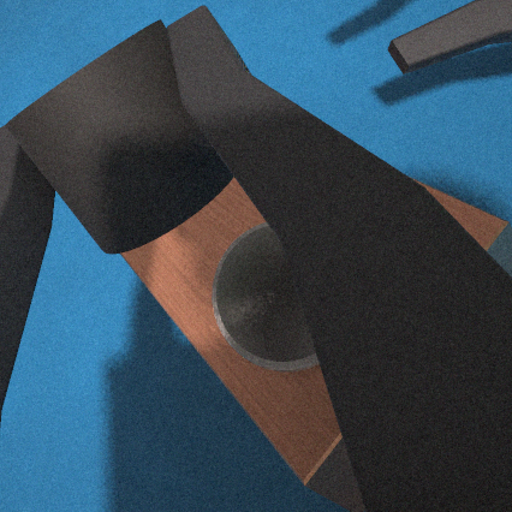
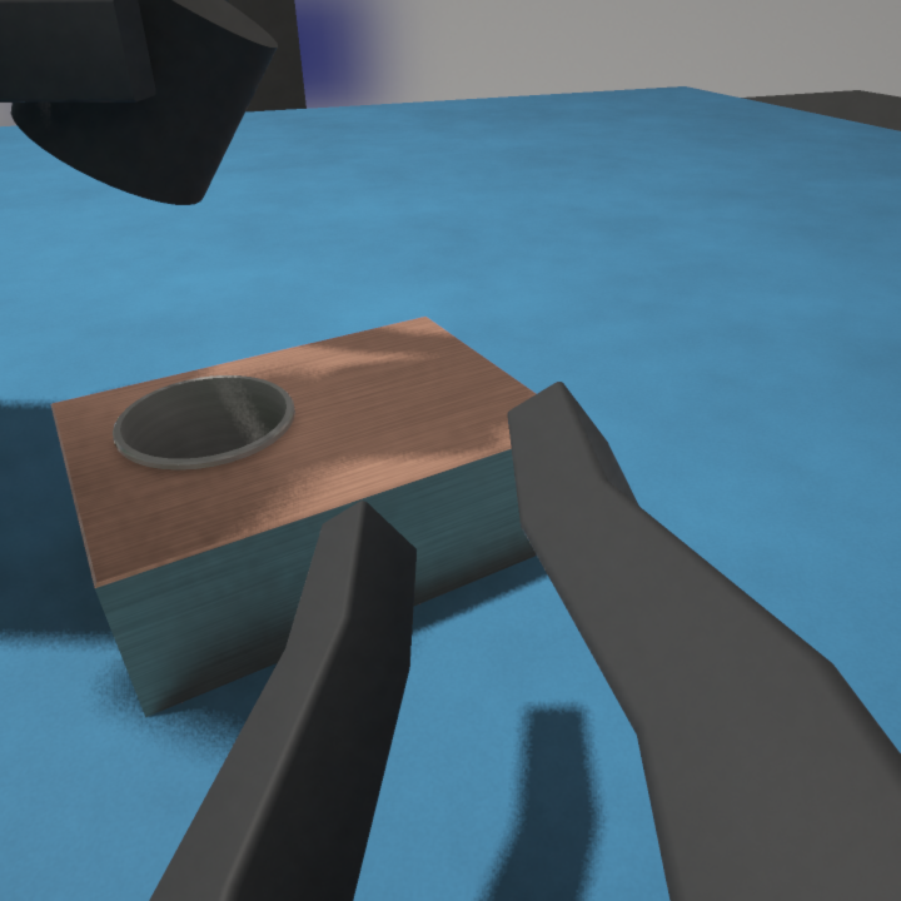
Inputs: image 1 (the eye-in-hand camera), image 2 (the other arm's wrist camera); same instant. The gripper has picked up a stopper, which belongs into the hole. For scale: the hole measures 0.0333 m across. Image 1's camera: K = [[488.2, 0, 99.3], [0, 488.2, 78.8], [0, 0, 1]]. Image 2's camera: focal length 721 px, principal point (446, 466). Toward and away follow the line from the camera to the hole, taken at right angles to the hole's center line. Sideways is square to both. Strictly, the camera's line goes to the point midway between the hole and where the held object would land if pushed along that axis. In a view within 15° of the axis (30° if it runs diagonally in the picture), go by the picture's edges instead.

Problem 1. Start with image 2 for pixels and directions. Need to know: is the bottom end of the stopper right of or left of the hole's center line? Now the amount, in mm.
left, 5 mm
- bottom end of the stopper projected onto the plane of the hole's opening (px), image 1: (283, 308)
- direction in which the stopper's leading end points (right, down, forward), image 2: [-0.51, 0.73, 0.45]
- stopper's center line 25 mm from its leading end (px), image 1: (93, 87)
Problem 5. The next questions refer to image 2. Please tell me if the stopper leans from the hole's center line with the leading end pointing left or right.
left
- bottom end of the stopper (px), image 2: (114, 153)
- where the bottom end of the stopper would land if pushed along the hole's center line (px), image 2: (180, 413)
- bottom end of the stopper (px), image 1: (169, 199)
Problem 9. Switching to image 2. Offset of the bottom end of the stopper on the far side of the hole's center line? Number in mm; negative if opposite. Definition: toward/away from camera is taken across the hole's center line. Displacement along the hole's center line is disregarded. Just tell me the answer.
+3
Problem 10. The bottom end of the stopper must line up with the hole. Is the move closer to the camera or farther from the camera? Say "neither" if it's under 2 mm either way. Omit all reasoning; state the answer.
closer
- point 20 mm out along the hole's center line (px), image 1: (240, 248)
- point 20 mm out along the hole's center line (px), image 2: (184, 324)
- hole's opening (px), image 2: (205, 414)
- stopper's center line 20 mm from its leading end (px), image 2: (153, 34)
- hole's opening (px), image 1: (278, 286)
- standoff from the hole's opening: 51 mm
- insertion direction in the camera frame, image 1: [0.60, 0.63, 0.49]
